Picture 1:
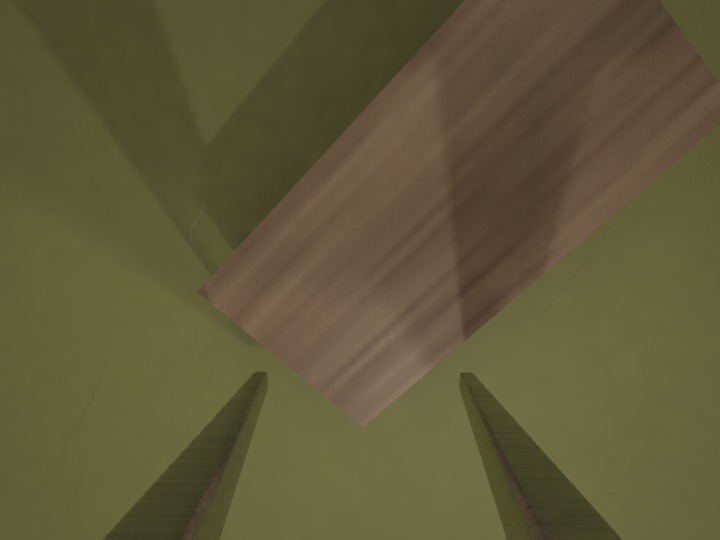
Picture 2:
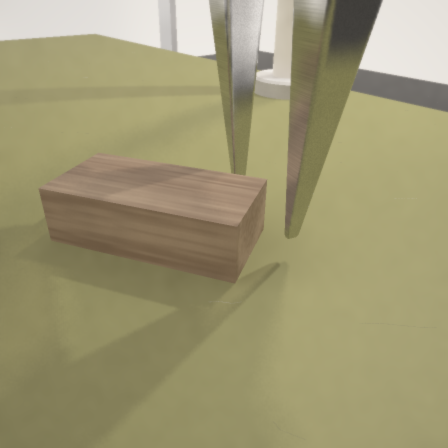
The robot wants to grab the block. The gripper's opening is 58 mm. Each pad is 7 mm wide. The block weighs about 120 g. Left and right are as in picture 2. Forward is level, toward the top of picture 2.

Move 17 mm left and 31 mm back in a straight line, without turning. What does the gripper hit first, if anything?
The block
